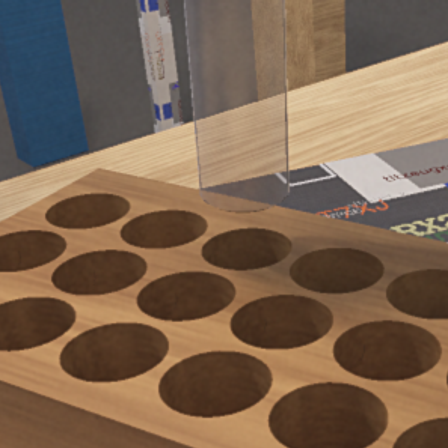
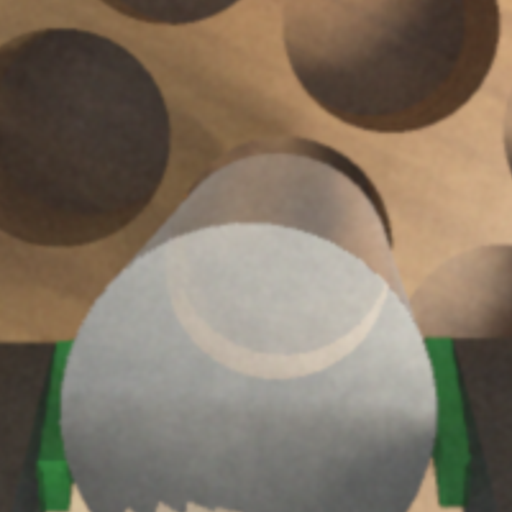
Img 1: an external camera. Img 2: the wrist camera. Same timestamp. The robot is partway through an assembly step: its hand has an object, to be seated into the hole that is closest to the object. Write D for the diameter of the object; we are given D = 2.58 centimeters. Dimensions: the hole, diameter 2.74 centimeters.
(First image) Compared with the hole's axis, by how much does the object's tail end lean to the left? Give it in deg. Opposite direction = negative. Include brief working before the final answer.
Tip at (245,194)
50 mm back along its center line: (235,18)
If it were straight, that would be at (229,17)
The difference has a component of 6.4 px to the right
At about 3.87 px/mm, that's 6.4 / 3.87 = 1.7 mm
Its tail end leans asin(1.7 / 50) = 2° that way, so its tip points to the left
So: -2
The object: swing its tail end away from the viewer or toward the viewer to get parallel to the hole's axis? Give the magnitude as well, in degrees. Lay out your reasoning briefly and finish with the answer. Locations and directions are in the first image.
If it were straight, the object would be seen about 66° from end-on
It's seen about 64° from end-on
Its tail end leans 66 - 64 = 2° toward the viewer, so its tip points away from the viewer
So: 2° away
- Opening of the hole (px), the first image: (246,248)
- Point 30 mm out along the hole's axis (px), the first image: (238,154)
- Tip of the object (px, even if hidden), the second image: (277,265)
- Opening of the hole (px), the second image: (283,245)
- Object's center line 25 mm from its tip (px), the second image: (271,294)
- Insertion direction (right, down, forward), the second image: [-0.03, 0.00, 1.00]
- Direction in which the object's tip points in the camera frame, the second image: [0.01, 0.02, 1.00]
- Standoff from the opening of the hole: 17.7 mm
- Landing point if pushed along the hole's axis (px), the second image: (275,245)
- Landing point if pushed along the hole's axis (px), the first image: (249,248)
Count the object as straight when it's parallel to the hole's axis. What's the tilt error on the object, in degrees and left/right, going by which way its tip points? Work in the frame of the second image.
2° right
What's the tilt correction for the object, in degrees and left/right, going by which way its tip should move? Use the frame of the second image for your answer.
2° left
